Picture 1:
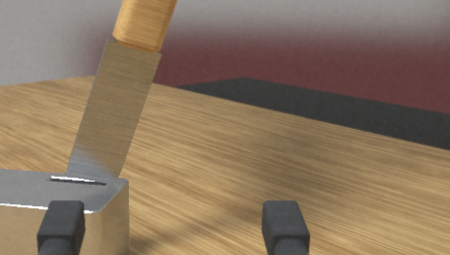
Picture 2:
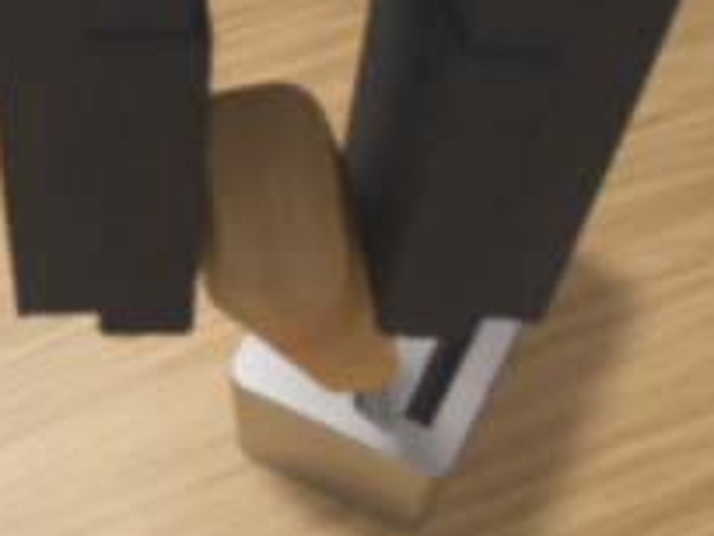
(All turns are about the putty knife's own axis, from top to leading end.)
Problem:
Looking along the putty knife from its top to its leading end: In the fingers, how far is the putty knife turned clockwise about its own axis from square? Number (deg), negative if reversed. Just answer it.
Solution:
-5
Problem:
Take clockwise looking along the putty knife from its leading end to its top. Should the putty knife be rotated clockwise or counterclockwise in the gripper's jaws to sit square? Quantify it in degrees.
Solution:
counterclockwise, 5 degrees
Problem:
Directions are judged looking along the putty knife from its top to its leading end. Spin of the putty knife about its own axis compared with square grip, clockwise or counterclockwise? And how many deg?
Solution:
counterclockwise, 5 degrees
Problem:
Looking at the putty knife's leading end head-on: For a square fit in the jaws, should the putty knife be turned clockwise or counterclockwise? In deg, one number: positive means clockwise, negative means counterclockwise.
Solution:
-5
